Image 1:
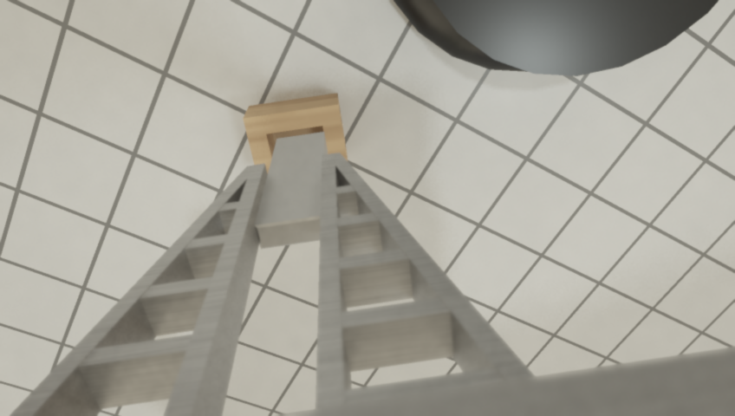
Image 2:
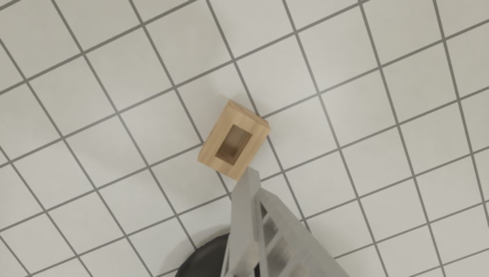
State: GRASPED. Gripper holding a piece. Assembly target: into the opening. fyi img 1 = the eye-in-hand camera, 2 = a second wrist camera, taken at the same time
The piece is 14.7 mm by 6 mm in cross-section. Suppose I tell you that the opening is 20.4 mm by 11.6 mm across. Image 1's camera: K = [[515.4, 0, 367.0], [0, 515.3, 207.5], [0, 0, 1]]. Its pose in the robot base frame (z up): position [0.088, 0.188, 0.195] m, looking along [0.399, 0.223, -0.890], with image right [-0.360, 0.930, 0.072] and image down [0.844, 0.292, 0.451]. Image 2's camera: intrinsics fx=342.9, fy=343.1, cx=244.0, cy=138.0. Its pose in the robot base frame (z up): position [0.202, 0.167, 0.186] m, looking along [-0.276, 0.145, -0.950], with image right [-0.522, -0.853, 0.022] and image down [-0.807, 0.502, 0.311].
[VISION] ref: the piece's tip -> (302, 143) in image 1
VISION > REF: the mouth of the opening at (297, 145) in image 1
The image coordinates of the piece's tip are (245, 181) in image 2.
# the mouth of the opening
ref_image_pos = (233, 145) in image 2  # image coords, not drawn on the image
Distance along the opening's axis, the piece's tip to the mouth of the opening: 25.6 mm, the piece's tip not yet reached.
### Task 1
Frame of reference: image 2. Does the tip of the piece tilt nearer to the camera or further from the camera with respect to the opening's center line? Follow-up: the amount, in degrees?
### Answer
0°
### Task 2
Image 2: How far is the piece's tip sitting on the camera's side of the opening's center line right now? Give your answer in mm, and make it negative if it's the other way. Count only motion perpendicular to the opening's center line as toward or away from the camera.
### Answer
-9
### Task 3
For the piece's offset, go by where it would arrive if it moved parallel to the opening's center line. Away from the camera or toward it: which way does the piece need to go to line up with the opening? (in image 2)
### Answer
toward
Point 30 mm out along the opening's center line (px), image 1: (292, 178)
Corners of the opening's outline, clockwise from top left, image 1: (266, 133), (322, 125), (327, 155), (273, 163)
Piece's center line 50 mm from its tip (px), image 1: (293, 219)
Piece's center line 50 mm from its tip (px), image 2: (248, 247)
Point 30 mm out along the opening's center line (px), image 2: (232, 167)
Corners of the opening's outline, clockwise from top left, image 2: (233, 123), (252, 134), (233, 166), (214, 156)
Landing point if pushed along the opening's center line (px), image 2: (244, 160)
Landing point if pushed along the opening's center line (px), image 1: (305, 119)
